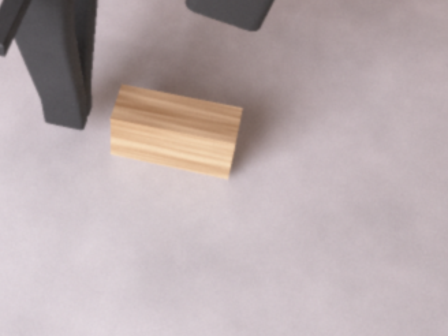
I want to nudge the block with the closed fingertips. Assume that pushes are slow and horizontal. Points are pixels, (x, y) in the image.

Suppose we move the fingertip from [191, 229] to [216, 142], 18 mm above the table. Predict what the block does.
It slides, and turns counterclockwise by about 30° (seen from above).
